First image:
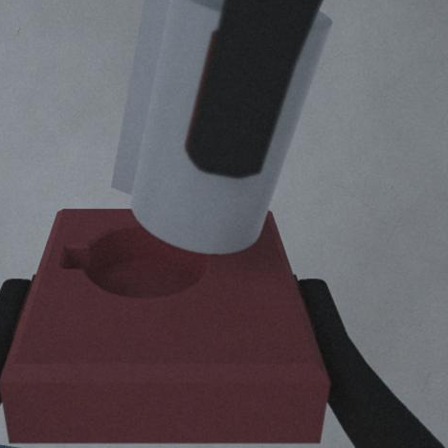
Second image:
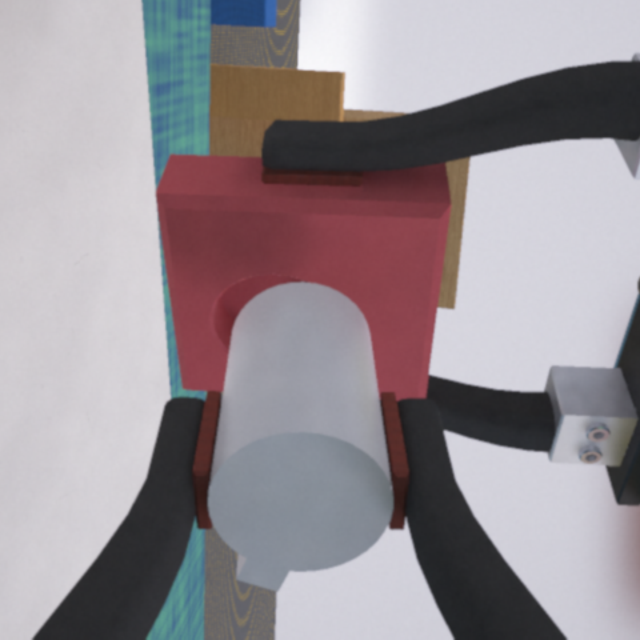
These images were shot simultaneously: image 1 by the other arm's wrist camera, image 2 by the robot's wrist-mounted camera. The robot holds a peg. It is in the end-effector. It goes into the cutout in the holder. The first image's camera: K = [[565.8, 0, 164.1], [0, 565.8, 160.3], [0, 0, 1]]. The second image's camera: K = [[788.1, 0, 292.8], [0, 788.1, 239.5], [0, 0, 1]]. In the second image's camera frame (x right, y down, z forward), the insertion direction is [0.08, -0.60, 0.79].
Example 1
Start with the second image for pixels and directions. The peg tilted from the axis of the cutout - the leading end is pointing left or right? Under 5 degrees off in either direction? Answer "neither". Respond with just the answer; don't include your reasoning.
neither
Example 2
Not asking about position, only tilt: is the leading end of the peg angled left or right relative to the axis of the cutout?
left
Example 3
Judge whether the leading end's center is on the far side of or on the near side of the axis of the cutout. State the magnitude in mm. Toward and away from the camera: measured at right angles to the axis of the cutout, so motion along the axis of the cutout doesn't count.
near side, 10.5 mm
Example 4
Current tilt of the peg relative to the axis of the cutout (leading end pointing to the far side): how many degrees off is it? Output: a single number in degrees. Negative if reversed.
+12
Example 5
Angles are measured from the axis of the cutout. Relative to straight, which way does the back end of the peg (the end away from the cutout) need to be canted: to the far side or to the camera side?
Far side
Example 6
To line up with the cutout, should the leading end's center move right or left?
left
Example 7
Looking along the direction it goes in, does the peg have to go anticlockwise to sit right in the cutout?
Yes
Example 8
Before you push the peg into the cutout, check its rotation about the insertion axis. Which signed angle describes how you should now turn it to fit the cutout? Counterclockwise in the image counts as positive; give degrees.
+22°
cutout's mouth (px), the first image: (146, 256)
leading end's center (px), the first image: (196, 210)
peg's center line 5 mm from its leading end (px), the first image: (202, 188)
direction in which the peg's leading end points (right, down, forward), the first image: [-0.19, 0.86, 0.48]
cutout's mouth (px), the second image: (276, 326)
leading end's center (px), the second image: (300, 343)
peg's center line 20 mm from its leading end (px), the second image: (300, 412)
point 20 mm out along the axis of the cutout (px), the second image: (265, 401)
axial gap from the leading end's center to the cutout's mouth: 14.5 mm
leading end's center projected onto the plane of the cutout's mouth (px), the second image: (306, 290)
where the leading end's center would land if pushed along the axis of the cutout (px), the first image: (194, 273)
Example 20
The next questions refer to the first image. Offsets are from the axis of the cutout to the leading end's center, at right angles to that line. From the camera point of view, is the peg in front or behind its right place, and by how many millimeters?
In front, 6.0 mm
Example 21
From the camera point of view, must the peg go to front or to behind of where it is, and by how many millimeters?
To behind, 6.0 mm
